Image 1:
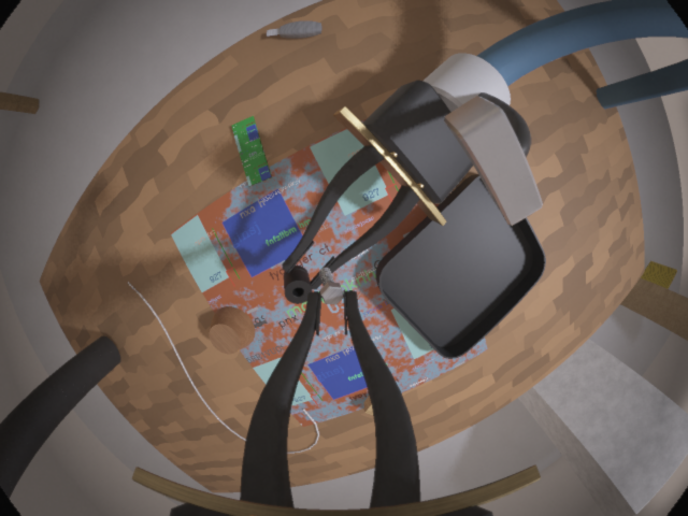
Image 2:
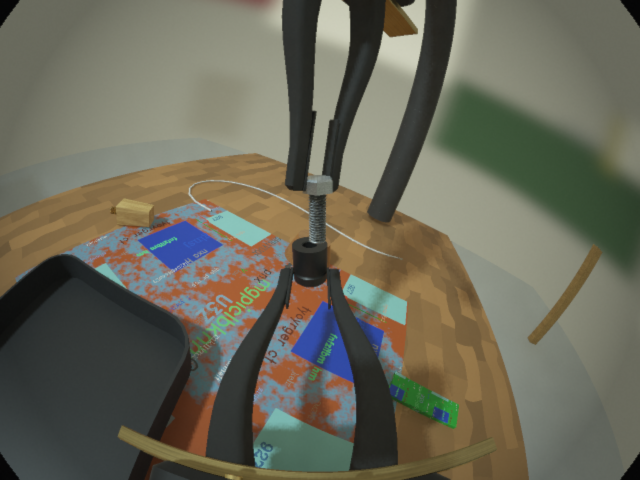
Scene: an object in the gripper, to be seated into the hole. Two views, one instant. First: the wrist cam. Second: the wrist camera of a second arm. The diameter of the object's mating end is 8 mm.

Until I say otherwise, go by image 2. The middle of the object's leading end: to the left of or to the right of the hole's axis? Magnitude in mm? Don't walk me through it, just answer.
Right, 4.3 mm
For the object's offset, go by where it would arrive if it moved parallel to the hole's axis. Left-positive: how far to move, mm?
4.3 mm
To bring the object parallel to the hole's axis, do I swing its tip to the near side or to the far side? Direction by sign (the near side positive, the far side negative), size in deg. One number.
0
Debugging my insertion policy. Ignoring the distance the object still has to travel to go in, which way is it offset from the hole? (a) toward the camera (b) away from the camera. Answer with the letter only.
a
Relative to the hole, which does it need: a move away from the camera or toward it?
away
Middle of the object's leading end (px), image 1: [324, 272]
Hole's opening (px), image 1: [298, 292]
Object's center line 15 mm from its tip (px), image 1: [328, 283]
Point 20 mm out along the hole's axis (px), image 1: [300, 307]
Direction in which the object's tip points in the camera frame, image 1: [-0.23, -0.44, 0.87]
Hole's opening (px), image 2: [309, 244]
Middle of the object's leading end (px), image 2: [317, 240]
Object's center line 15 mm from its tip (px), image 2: [317, 209]
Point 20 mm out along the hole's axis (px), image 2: [309, 214]
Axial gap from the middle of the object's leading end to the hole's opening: 18.8 mm
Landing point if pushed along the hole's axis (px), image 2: [317, 273]
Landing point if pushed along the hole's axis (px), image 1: [320, 259]
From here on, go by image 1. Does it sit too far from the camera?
No.
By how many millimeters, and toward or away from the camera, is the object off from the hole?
24.4 mm toward the camera.
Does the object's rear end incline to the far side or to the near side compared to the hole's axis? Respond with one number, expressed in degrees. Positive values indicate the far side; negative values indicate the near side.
0
